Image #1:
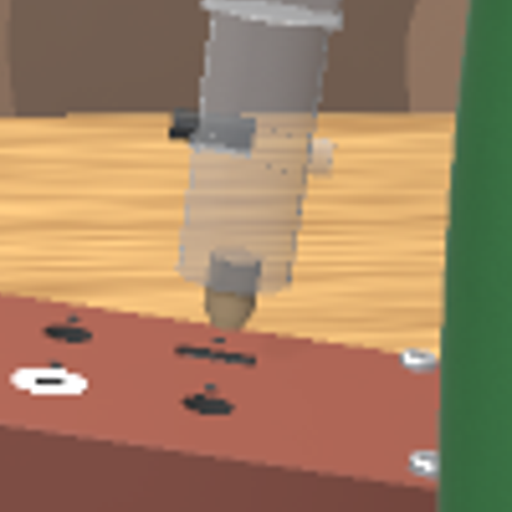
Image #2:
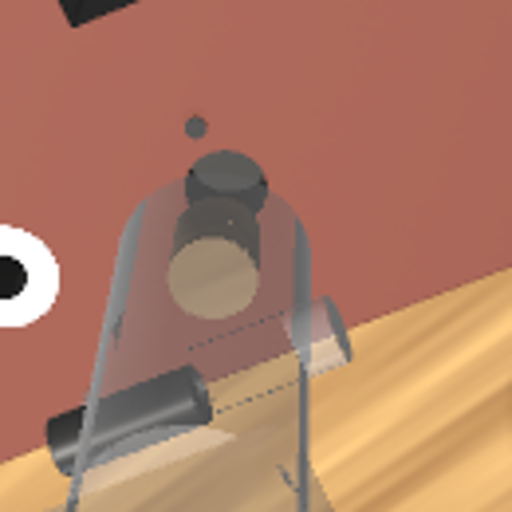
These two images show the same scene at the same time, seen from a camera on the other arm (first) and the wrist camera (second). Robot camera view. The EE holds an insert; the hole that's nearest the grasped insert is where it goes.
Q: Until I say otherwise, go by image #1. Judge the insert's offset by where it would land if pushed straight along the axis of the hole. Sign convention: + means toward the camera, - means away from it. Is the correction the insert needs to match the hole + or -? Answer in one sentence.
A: The correction is +.

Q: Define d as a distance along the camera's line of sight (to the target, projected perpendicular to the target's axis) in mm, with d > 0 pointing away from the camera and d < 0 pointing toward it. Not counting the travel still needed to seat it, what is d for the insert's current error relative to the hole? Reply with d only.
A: 2

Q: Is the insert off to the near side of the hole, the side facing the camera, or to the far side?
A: far

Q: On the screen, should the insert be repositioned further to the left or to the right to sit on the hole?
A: It should be repositioned further to the left.

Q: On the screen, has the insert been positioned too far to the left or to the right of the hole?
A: It has been positioned too far to the right.

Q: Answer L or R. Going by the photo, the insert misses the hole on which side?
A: R
